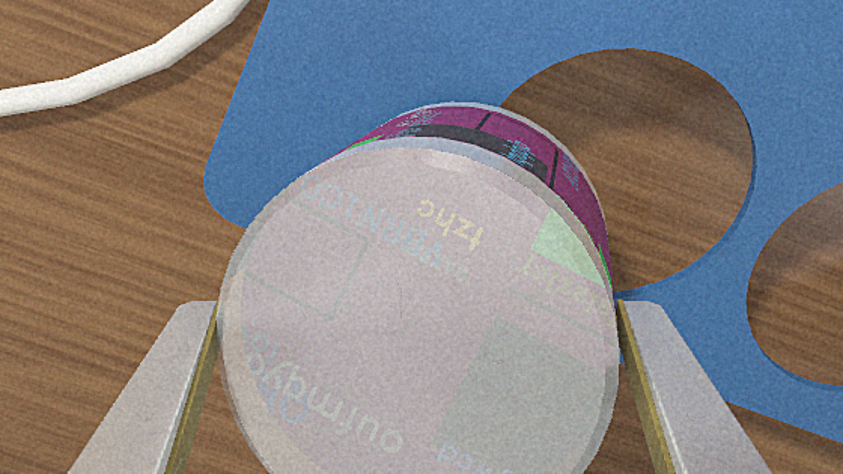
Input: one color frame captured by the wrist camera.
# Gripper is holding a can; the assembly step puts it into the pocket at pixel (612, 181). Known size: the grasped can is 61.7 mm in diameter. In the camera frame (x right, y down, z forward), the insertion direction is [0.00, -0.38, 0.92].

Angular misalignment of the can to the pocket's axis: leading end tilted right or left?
right
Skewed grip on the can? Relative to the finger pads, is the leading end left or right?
right
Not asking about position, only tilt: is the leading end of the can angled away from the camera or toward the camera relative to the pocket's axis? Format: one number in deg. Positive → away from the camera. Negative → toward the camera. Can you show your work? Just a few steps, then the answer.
Leading end at [462, 242]
50 mm back along its center line: [422, 323]
If it were straight, that would be at [475, 411]
The difference has a component of 83.1 px toward the camera
At about 4.92 px/mm, that's 83.1 / 4.92 = 16.9 mm
Its tail end leans asin(16.9 / 50) = 20° that way, so its leading end points away from the camera
So: 20
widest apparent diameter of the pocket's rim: 289 px
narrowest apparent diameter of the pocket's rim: 246 px
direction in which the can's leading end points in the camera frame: [0.18, -0.08, 0.98]
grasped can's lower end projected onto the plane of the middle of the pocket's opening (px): [460, 214]
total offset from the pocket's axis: 35.0 mm
